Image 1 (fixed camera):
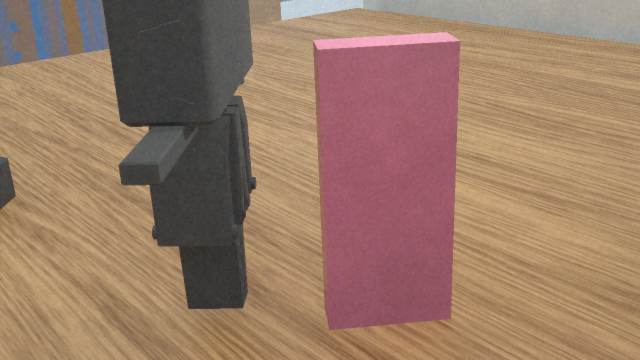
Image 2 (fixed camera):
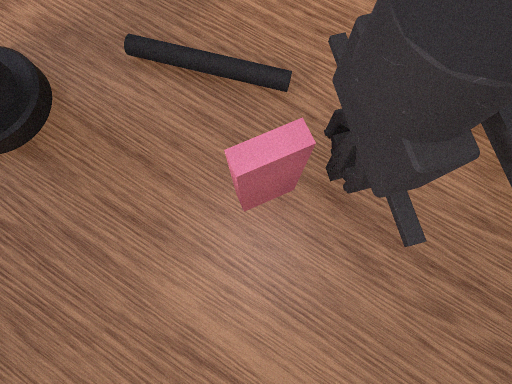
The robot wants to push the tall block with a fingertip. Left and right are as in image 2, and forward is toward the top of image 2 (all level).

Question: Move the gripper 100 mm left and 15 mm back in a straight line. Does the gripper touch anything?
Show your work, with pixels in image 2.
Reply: Path of the gripper's tip: [339, 171] to [211, 189]
Height above the table: 6 mm to 6 mm
After 25 mm, the body of the gripper hits the tall block at [310, 152].
Answer: Yes
